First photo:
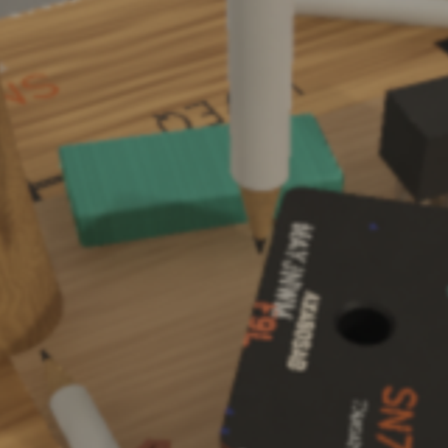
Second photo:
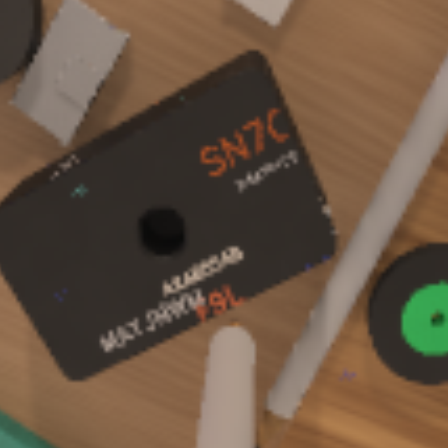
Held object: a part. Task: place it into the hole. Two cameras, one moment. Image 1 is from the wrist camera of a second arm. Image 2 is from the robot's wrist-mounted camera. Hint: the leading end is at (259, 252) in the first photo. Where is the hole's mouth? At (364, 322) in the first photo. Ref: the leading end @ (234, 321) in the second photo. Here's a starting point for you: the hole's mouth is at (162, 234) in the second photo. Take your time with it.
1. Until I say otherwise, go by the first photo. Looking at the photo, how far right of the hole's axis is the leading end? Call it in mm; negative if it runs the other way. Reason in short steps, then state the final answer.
Leading end at (259, 252), hole at (364, 322)
Gap along the axis ≈ 26.2 mm
Pushed straight in, it lands at (260, 343)
Its miss has a component of 103.2 px left
Scale that way ≈ 4.54 px/mm
Offset = 103.2 / 4.54 = 22.7 mm
So: -22.7

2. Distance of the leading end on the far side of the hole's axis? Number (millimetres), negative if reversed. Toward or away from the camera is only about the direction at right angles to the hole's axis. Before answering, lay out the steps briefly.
The first photo: leading end at (259, 252), hole at (364, 322)
The second photo: leading end at (234, 321), hole at (162, 234)
Let g be the gap along the axis, d the offset away from the first photo's camera, and s the offset to the right in the first photo
s ≈ -22.7 mm
In the first photo it looks 11.1 mm out along the axis: 0.7 g + 0.72 d + 0.05 s = 11.1
In the second photo it looks 23.2 mm across the axis (right is positive): -0.59 d - 0.81 s = 23.2
Solving: g = 25.9 mm, d = -8.2 mm
So: -8.2
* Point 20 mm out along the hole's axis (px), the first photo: (372, 255)
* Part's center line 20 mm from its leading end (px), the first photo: (260, 168)
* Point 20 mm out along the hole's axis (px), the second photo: (155, 254)
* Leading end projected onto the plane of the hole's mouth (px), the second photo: (236, 291)

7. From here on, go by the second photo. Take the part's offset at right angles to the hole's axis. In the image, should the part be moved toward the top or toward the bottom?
Top

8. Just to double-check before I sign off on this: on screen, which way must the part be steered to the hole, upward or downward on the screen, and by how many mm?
Upward, 14.5 mm
